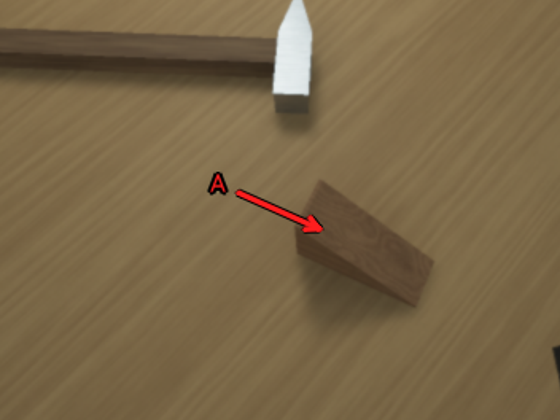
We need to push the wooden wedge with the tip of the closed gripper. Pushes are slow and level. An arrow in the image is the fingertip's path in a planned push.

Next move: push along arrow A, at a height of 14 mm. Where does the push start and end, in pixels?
From [238, 192] to [319, 228]

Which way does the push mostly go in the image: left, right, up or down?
right

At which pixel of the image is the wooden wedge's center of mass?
[349, 242]

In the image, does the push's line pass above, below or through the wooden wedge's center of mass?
Through it

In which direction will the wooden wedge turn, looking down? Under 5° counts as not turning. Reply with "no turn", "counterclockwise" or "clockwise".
no turn
